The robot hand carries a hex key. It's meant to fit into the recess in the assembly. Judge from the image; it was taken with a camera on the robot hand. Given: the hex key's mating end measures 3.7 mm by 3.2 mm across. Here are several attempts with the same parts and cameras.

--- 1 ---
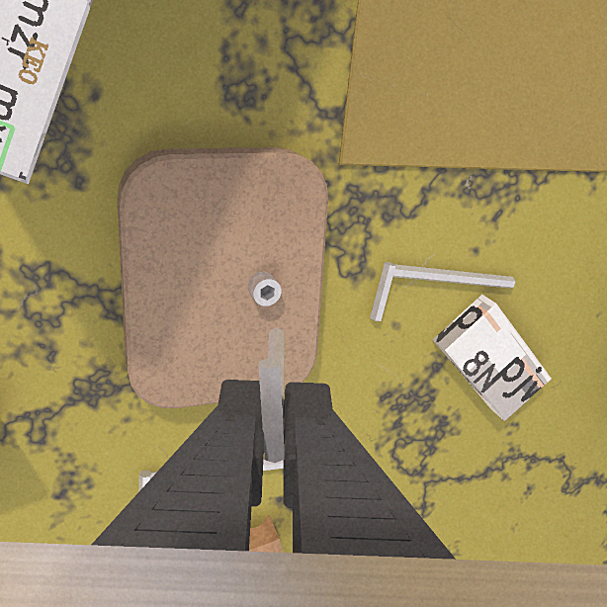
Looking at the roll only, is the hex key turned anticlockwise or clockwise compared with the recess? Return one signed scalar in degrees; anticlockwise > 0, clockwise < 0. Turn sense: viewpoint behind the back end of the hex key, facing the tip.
5
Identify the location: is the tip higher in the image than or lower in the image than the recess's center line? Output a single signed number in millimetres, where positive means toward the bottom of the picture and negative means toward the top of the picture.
1.6
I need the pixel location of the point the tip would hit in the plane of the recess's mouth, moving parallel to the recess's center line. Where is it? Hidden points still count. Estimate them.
(252,300)

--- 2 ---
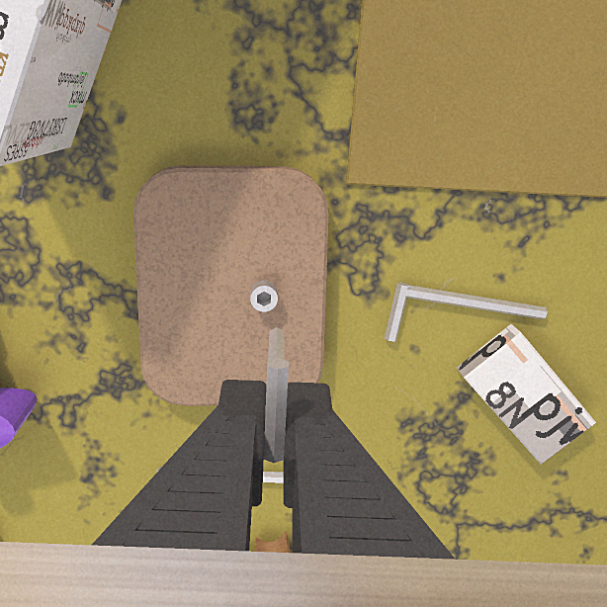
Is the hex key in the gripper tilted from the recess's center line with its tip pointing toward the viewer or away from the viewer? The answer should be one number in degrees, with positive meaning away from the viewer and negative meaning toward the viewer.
-5
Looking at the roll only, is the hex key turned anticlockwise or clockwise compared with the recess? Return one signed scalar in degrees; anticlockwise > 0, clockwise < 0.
-1
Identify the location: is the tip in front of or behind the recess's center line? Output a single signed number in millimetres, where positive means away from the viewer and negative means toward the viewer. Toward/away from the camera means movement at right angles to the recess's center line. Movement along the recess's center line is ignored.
-0.5
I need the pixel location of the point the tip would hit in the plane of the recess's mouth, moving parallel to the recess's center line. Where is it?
(271,296)

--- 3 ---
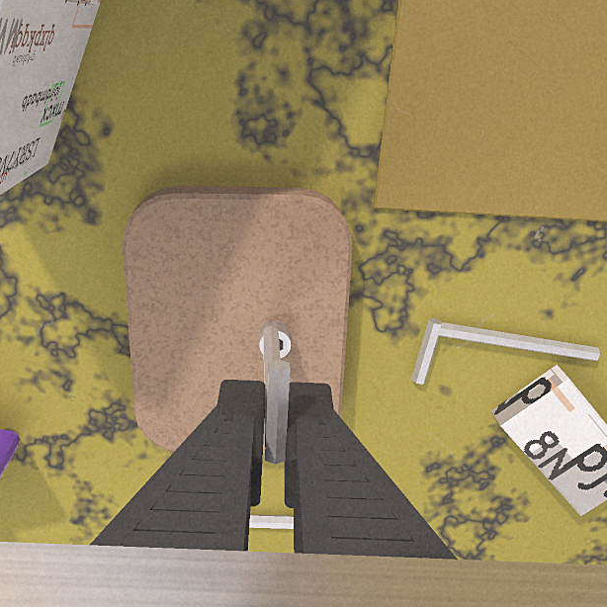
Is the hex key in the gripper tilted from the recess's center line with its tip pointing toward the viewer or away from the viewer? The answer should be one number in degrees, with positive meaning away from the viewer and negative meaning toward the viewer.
0
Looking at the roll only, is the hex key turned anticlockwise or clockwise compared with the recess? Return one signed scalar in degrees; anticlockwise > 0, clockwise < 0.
-1
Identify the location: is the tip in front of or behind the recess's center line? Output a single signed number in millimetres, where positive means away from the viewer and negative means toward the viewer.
-4.5
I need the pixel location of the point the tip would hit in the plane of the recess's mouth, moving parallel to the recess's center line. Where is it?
(270,327)

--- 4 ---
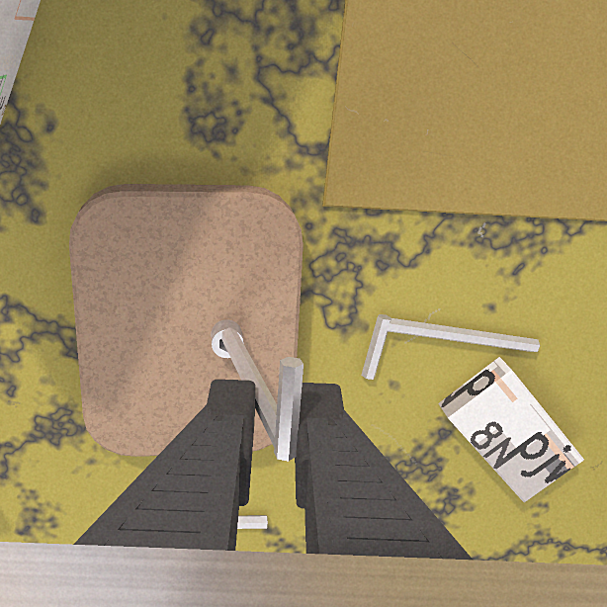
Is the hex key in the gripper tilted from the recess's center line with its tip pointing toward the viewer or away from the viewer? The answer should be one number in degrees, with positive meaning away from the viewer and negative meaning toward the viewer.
-1
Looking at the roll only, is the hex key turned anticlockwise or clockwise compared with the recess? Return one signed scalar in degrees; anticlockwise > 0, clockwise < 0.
-1
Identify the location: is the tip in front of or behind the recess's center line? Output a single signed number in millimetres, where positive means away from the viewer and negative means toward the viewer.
-3.8
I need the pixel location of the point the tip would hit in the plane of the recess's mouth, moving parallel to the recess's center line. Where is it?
(228,328)

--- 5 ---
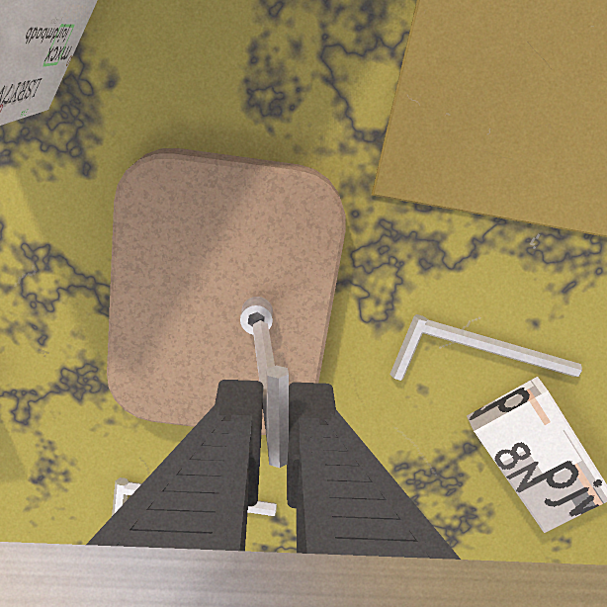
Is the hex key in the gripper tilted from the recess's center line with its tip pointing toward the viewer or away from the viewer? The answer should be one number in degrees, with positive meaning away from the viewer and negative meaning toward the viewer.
-3
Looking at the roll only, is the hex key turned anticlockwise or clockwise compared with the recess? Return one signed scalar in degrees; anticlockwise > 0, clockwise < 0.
8
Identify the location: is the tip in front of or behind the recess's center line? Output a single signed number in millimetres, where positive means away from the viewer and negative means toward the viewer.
0.2
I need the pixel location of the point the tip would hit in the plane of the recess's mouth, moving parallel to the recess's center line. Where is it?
(260,321)

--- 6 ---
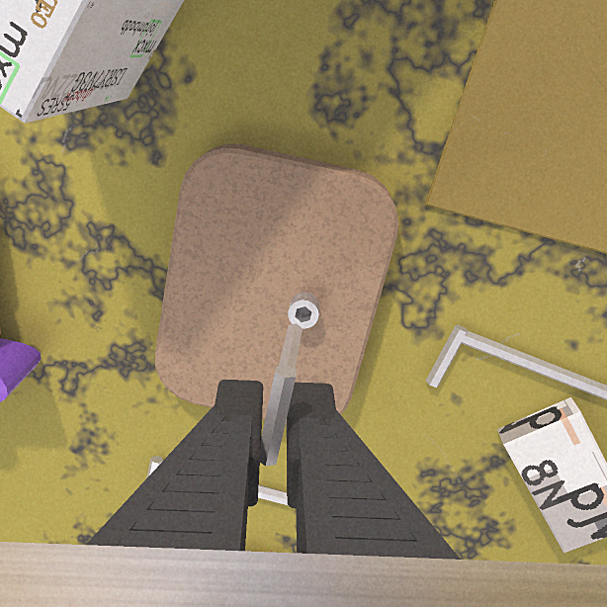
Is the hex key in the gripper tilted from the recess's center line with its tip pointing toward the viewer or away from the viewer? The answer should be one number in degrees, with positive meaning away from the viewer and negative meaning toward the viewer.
-4
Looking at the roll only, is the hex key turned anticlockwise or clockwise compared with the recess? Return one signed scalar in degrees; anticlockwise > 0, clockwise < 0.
1
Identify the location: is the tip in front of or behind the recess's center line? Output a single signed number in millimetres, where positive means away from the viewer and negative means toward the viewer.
0.0
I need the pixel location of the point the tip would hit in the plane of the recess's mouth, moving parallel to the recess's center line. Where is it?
(297,313)
